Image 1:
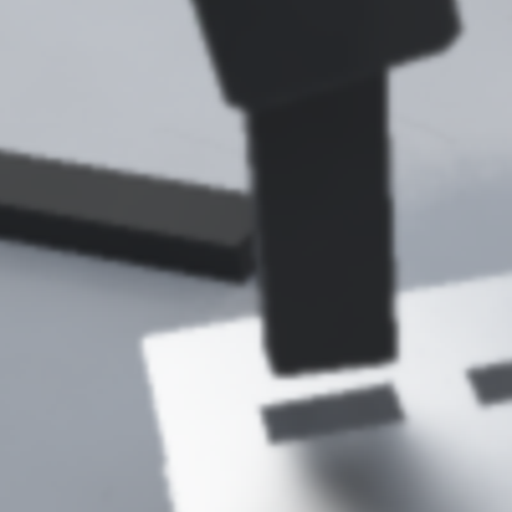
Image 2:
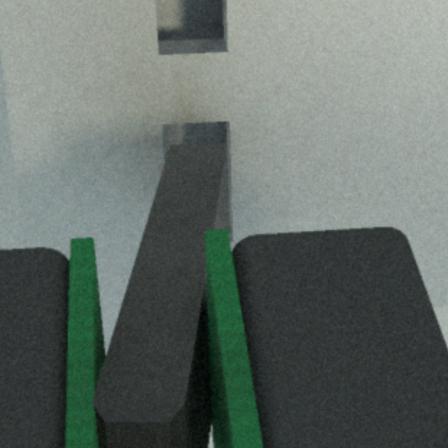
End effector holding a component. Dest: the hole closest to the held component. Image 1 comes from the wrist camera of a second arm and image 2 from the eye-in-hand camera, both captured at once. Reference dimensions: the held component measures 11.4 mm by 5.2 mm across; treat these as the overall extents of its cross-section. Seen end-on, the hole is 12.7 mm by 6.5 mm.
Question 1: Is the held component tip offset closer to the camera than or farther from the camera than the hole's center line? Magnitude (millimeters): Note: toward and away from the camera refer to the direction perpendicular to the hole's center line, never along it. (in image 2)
0 mm
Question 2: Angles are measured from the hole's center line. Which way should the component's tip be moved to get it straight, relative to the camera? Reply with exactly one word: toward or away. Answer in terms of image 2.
toward
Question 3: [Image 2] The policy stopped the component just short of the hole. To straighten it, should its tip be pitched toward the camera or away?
Its tip should be pitched toward the camera.
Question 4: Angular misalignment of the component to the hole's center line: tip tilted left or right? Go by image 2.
Right
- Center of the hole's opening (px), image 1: (331, 413)
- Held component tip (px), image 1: (331, 364)
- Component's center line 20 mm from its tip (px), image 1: (317, 145)
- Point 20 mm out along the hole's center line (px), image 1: (309, 216)
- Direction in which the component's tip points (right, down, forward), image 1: [0.03, 0.81, 0.58]
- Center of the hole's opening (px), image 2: (198, 184)
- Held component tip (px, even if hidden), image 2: (201, 200)
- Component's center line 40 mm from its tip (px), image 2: (163, 396)
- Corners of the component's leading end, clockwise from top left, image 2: (180, 150), (219, 149), (222, 248), (185, 249)
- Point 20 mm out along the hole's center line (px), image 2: (213, 271)
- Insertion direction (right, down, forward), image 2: [-0.09, -0.51, 0.86]
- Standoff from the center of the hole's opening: 5 mm
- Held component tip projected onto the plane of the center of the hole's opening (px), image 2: (198, 180)
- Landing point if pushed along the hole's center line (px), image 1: (336, 412)
